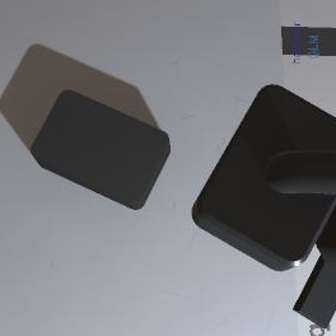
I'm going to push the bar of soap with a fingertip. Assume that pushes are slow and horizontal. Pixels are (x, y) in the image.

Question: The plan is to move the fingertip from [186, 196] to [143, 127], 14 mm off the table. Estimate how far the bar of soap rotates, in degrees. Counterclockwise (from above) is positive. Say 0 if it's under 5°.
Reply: 24
